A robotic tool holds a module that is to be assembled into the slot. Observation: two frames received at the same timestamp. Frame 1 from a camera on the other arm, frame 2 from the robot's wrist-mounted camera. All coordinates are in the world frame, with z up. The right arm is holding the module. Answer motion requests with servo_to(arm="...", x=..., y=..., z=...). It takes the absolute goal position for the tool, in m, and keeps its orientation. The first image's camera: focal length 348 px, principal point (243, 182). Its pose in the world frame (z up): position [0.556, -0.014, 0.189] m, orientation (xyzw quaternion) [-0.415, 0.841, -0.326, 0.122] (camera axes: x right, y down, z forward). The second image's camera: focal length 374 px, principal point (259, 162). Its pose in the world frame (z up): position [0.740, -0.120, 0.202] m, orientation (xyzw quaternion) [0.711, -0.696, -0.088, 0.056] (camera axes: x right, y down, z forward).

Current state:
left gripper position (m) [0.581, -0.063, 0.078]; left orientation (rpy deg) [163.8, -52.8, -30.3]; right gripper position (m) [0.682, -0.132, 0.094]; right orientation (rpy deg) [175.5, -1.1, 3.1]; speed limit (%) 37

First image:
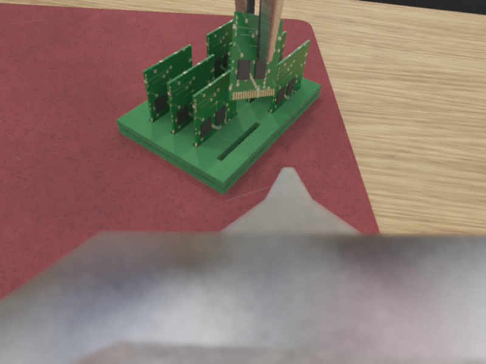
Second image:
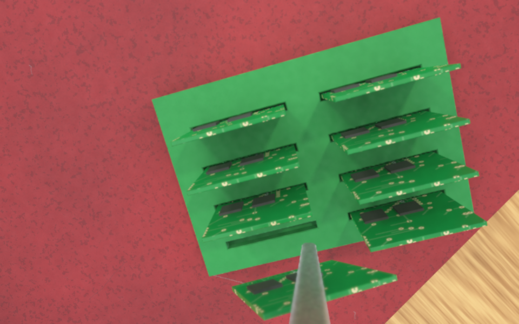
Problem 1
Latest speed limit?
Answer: 37%
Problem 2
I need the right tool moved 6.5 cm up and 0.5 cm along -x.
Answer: servo_to(arm="right", x=0.677, y=-0.132, z=0.159)
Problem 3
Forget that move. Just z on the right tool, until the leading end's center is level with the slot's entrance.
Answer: servo_to(arm="right", x=0.682, y=-0.132, z=0.063)
